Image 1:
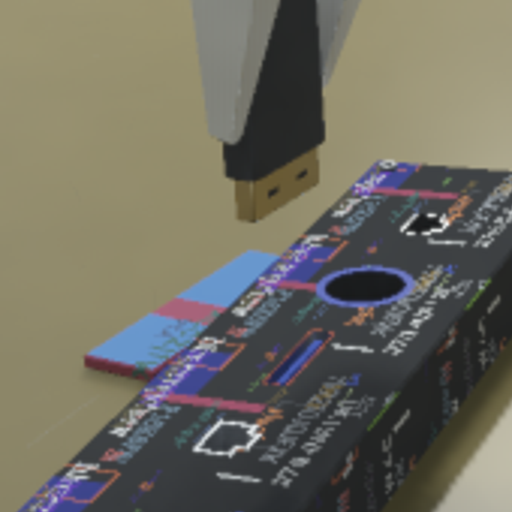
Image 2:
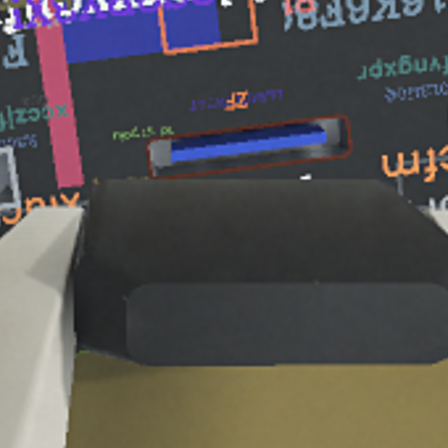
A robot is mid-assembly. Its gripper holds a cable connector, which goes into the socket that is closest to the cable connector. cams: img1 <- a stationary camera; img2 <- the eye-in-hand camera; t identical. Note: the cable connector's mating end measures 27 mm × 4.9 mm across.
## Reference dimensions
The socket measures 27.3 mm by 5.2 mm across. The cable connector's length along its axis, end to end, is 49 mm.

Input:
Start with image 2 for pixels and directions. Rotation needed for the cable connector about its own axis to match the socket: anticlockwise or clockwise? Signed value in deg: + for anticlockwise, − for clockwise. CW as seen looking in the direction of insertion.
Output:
8
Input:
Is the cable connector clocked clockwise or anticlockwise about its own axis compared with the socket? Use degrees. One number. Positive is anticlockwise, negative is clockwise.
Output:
-8
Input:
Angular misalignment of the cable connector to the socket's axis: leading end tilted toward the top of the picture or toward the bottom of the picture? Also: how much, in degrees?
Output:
0°
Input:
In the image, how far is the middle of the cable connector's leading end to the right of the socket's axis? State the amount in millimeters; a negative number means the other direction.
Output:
-4
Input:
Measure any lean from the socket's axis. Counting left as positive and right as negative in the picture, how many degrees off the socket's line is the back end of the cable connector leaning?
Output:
-2°
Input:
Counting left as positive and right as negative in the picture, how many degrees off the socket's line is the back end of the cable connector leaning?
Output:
-2°
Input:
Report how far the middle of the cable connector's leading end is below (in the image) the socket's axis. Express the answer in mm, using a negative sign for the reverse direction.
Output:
0
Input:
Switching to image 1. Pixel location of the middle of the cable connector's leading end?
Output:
(279,201)
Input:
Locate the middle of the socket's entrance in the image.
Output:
(299,357)
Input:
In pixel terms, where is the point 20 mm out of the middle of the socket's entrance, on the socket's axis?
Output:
(292,272)
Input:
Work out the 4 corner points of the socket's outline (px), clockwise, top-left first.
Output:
(312,330), (334,332), (286,385), (263,382)
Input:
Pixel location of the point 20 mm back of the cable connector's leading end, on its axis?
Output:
(273,111)
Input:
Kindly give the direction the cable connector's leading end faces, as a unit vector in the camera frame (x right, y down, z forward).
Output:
[0.08, 0.97, 0.24]
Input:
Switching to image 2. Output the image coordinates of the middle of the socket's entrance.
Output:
(248,147)
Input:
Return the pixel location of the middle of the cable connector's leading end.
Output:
(234,200)
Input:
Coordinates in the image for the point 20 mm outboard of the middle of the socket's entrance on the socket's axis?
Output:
(257,171)
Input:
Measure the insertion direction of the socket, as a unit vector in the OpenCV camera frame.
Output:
[0.01, -0.17, 0.99]
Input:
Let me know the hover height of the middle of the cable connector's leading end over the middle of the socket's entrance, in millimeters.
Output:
38
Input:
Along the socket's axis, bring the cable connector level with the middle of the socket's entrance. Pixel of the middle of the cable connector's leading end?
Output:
(223,150)
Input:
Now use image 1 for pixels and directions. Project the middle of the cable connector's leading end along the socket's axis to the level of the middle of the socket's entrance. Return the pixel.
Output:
(293,364)
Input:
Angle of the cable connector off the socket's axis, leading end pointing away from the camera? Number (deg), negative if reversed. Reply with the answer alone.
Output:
-2
